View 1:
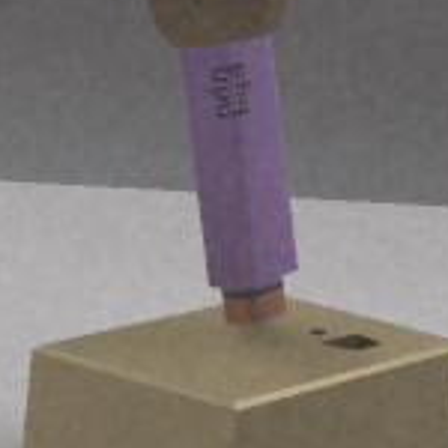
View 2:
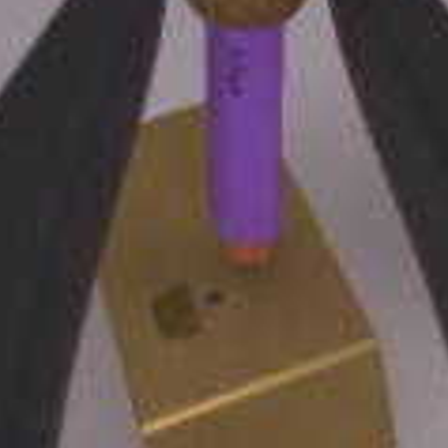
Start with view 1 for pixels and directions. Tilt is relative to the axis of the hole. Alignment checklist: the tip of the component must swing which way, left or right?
left

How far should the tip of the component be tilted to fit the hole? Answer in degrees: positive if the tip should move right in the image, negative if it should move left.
-14°

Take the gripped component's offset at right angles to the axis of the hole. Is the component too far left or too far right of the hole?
left

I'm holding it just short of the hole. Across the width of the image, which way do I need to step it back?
To the right.

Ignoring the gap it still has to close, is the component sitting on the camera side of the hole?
No

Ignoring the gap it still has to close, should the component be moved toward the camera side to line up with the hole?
Yes

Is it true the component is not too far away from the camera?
No
